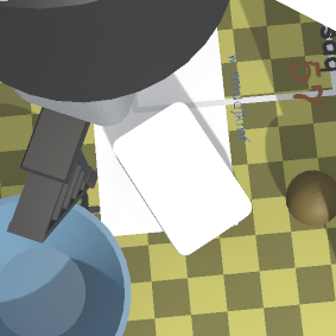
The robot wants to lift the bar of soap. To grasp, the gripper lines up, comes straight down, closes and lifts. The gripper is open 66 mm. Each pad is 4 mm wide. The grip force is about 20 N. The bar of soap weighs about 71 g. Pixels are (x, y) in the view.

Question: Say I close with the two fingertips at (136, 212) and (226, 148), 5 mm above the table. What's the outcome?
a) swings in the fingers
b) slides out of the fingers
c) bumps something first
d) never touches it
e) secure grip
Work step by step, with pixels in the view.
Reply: Way in: clear.
The fingers overlap it by 18 mm from their tips.
Width at the pads: 50 mm
Once gripped, the pads press on it head-on.
Weight: about 71 g
Center of mass: (181, 179), 1 mm horizontally from the middle of where it's gripped
The pads can hold that.
Answer: e
